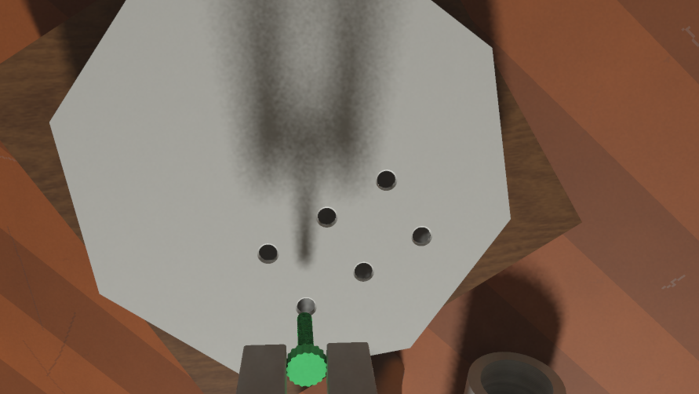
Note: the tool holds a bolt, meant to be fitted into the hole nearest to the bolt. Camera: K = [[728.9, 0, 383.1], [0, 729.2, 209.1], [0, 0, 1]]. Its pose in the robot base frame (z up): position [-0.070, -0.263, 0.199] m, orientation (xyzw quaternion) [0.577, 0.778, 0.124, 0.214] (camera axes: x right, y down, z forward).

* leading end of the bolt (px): (304, 318)
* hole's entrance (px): (306, 307)
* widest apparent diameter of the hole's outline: 18 px
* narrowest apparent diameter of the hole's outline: 17 px
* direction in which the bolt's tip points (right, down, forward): [-0.12, -0.40, 0.91]
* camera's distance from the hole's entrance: 20.1 cm
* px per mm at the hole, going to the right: 3.7
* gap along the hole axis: 8.3 mm
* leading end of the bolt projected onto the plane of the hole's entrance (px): (304, 305)
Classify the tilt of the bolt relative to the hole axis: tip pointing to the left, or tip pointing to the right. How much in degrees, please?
left, 1.2°
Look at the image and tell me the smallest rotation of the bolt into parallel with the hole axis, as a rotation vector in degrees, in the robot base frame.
[3, -7, 2]
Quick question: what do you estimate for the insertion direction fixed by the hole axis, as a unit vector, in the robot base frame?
[0.24, -0.24, -0.94]
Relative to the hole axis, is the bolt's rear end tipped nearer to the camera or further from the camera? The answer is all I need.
further
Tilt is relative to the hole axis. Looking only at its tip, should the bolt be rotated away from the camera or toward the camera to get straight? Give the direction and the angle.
Away from the camera, 7.4°
